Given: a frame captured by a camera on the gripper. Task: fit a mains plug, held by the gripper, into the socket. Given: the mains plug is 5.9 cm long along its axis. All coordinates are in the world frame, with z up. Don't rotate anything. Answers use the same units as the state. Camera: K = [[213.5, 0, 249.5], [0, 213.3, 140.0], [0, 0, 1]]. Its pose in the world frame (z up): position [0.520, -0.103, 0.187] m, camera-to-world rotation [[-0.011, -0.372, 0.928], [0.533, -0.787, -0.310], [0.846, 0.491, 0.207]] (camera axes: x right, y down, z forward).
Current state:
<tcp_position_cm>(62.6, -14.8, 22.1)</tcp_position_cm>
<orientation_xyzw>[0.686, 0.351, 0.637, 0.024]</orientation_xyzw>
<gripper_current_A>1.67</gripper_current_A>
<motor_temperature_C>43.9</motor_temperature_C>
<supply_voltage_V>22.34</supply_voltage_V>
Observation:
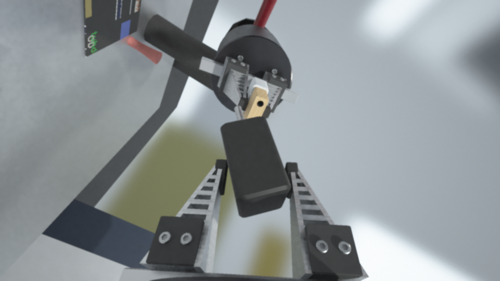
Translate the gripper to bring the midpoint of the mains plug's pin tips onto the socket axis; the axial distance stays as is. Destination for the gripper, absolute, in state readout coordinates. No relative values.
(62.7, -14.6, 23.3)
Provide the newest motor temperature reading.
43.9 C
